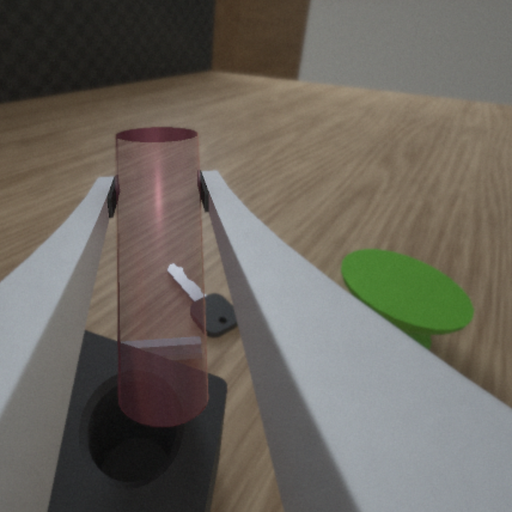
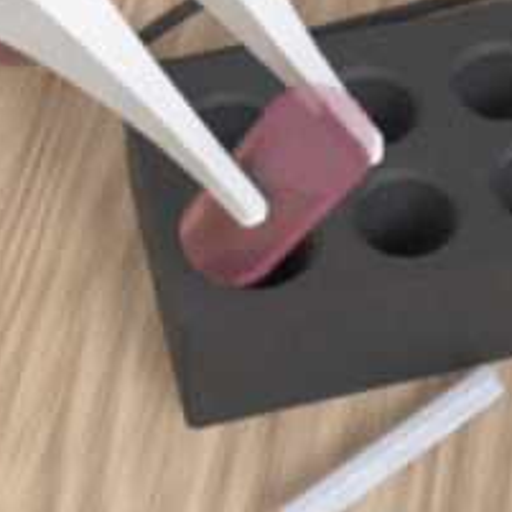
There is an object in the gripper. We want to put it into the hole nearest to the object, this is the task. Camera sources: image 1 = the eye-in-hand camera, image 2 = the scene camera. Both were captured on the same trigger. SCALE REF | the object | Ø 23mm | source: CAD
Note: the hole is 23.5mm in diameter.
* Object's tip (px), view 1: (163, 398)
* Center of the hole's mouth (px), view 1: (131, 420)
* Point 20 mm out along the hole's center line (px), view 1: (128, 369)
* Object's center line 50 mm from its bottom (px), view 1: (158, 202)
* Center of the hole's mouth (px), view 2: (261, 241)
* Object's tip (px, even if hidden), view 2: (230, 235)
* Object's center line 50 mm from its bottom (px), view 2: (292, 166)
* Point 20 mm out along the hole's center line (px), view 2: (259, 182)
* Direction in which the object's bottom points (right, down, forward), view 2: [-0.35, 0.46, 0.82]
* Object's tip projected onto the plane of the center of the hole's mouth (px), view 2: (231, 260)
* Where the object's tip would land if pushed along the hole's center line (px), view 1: (163, 418)
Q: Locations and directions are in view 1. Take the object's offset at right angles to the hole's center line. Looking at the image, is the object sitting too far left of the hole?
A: No
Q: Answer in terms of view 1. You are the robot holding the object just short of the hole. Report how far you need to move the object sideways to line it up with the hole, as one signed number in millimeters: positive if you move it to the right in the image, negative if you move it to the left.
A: -8.4 mm
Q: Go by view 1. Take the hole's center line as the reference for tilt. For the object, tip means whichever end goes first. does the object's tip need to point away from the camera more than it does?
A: yes
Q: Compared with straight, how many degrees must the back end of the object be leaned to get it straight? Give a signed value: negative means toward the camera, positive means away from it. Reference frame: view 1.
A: -28.8°
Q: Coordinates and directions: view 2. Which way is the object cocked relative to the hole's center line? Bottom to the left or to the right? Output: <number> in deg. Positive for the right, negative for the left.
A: -15.7
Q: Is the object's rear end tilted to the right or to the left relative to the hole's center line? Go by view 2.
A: Right
